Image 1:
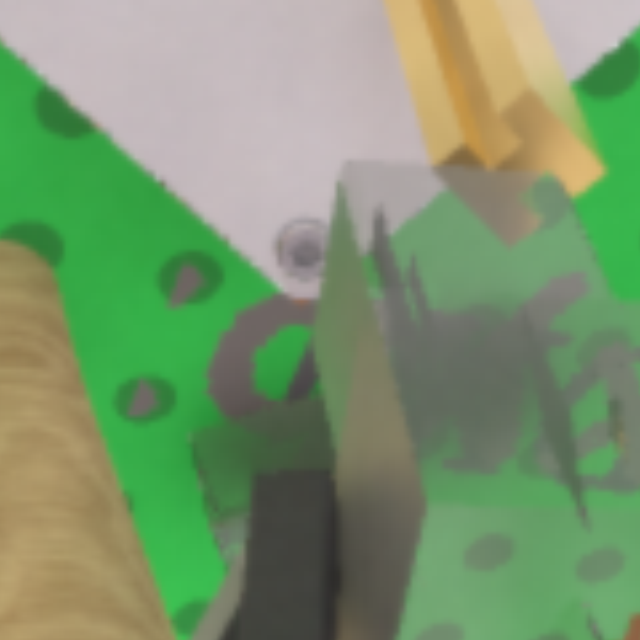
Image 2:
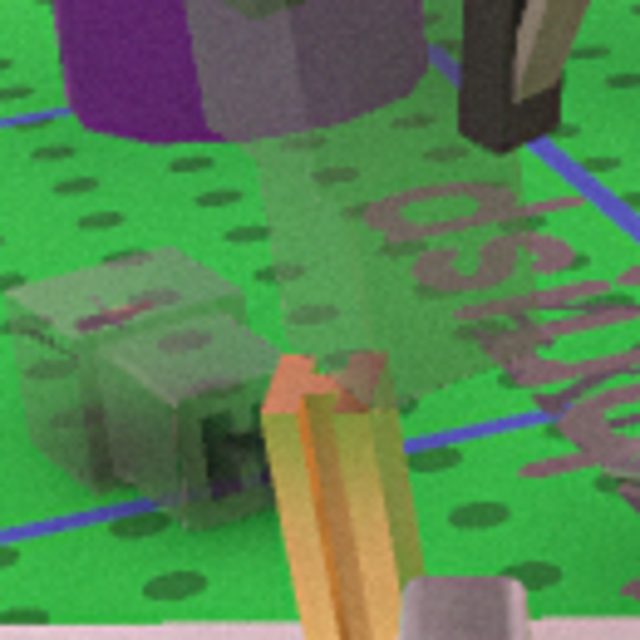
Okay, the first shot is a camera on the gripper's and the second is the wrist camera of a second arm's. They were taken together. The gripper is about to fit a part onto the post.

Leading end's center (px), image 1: (434, 264)
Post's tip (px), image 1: (520, 170)
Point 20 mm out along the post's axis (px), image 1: (572, 313)
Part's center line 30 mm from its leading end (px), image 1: (521, 528)
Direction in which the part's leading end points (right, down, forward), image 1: [-0.18, -0.67, 0.72]
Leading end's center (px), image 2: (415, 345)
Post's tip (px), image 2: (324, 382)
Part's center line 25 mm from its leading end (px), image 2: (373, 73)
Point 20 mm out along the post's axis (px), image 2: (287, 179)
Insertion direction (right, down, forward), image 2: [0.10, 0.84, 0.54]
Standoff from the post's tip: 4 mm
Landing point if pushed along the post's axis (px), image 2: (421, 384)
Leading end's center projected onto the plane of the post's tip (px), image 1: (427, 237)
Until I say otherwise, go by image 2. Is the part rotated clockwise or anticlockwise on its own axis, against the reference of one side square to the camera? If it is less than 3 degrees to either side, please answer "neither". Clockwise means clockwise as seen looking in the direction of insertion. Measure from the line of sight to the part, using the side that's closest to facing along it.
Anticlockwise
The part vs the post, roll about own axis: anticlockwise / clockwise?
Anticlockwise
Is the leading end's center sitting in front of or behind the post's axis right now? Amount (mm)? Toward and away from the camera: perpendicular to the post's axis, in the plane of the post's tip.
In front, 3 mm
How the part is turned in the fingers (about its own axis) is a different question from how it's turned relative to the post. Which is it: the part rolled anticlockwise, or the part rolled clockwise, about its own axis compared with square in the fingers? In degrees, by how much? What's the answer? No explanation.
Clockwise, 14 degrees
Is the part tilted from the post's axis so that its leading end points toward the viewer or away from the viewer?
Toward
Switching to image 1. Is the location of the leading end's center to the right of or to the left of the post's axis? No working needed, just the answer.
Left
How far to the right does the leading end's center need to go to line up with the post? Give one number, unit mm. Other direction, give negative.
8
